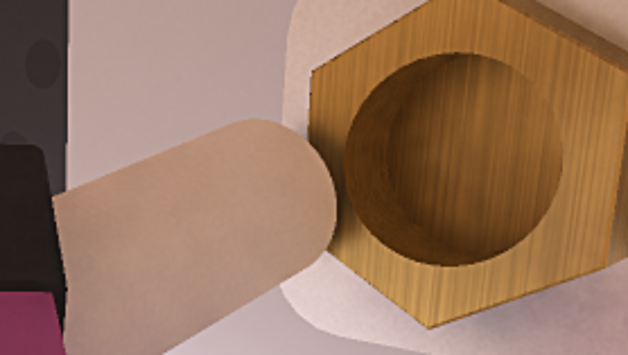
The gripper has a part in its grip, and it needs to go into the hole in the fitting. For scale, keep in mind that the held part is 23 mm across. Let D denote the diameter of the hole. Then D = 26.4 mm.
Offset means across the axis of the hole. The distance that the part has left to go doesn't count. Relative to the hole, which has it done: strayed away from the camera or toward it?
away
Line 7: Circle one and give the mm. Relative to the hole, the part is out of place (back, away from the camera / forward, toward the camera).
Back, away from the camera, 25 mm
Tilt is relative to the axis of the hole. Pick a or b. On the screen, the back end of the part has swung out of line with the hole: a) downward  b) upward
a
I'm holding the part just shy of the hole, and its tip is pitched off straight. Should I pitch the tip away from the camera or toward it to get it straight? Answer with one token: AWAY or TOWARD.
AWAY
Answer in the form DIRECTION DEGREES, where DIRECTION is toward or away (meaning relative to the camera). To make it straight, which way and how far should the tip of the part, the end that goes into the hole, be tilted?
away 5
